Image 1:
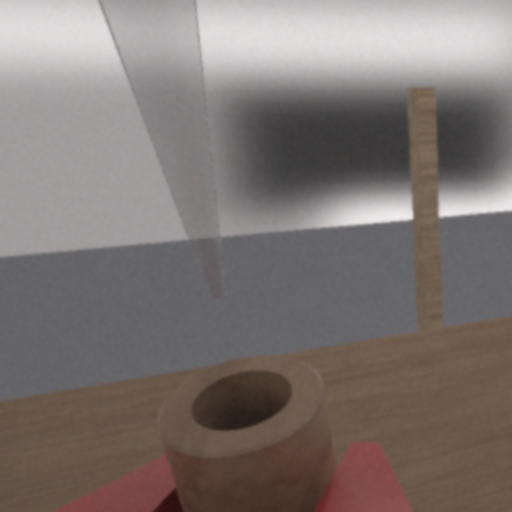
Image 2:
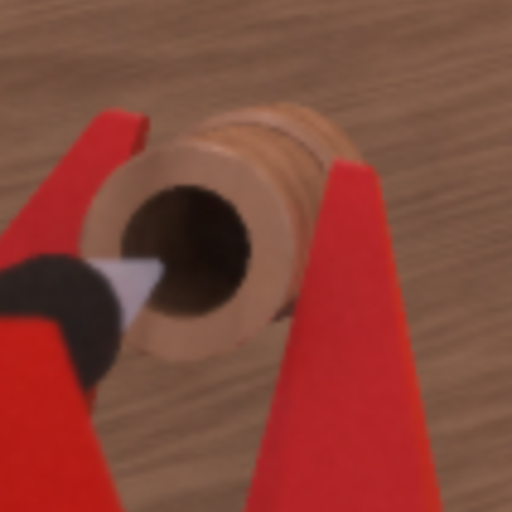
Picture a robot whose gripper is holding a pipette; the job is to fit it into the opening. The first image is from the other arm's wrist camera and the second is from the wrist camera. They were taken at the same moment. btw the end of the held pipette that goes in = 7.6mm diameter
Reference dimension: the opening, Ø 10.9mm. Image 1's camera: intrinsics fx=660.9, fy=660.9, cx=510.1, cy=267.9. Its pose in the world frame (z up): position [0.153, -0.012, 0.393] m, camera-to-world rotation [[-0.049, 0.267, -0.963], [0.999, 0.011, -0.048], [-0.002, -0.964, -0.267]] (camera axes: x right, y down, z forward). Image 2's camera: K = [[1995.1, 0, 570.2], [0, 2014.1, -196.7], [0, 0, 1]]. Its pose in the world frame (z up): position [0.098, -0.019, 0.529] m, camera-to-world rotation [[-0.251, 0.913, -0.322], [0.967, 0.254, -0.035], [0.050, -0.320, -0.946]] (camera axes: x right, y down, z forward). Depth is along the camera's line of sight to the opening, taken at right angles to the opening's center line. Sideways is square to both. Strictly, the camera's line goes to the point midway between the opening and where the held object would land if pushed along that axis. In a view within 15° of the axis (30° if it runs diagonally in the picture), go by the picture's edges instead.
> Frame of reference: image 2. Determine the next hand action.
It's lined up and straight, so push it straight in.
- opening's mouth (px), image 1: (242, 398)
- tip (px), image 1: (218, 295)
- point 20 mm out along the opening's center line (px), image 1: (205, 239)
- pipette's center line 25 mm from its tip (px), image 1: (159, 46)
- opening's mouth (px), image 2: (185, 252)
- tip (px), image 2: (152, 270)
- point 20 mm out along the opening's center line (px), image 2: (134, 280)
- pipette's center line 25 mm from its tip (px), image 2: (74, 314)
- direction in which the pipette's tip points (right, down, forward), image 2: [-0.01, 0.12, 0.99]
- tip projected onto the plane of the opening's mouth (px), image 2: (185, 252)
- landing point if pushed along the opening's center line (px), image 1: (242, 398)
